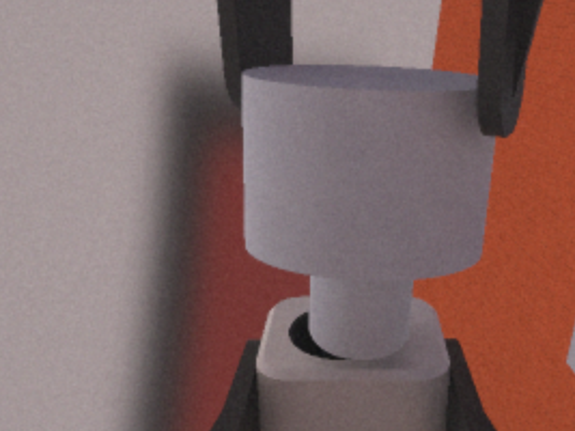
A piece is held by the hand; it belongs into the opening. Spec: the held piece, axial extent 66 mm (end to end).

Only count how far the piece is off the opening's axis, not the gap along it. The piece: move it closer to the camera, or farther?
Farther

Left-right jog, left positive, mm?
4.7 mm

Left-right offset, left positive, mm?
-4.7 mm

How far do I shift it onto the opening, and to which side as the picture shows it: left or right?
4.7 mm to the left

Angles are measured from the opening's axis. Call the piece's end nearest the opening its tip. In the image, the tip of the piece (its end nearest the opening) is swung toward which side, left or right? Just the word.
left
